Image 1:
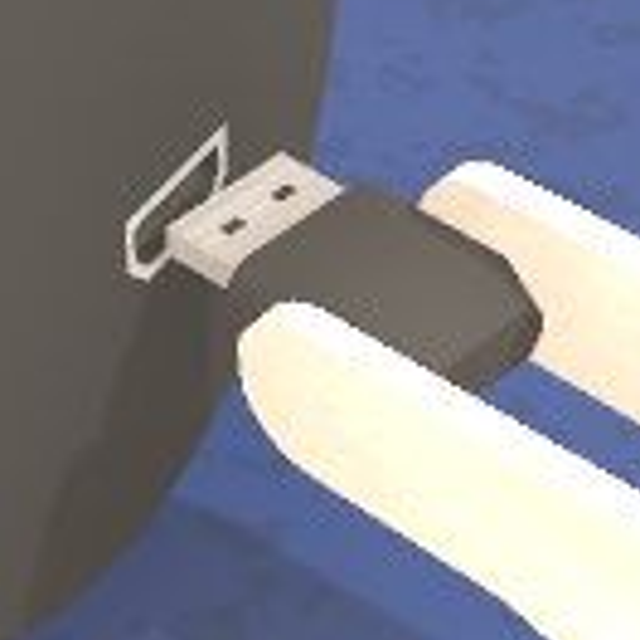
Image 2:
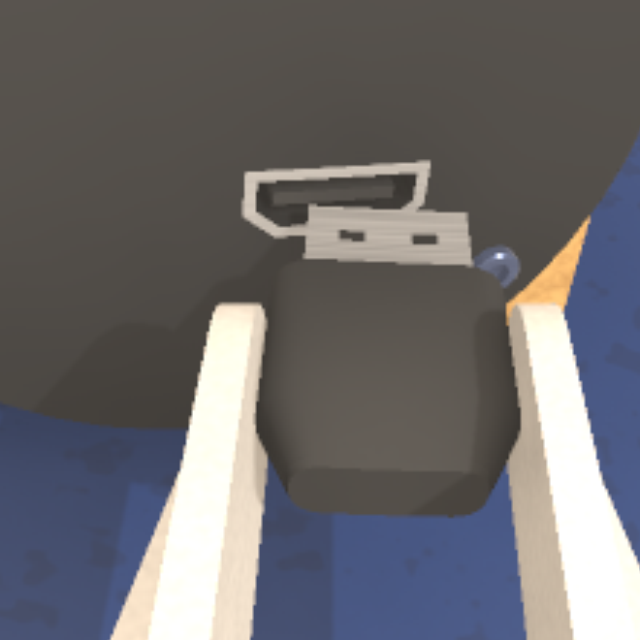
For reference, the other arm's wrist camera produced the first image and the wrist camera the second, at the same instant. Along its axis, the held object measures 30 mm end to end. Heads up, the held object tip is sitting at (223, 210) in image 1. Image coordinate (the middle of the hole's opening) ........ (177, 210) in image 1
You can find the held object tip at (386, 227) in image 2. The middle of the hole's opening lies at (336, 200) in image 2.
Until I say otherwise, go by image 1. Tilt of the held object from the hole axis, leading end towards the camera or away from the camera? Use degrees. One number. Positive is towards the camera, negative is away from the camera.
-12
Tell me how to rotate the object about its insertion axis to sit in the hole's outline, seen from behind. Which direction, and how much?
Clockwise, 3 degrees
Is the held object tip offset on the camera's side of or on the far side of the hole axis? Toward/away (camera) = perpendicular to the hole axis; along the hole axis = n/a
far side
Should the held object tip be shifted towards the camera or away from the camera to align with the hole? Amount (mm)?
towards, 5 mm
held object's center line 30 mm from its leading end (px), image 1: (487, 362)
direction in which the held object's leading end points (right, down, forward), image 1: [-0.74, -0.50, 0.44]
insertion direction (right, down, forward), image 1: [-0.90, -0.33, 0.29]
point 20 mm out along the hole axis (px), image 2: (400, 355)
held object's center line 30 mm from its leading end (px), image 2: (389, 492)
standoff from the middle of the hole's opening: 2 mm
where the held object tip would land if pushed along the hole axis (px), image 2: (380, 214)
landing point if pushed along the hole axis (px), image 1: (202, 204)
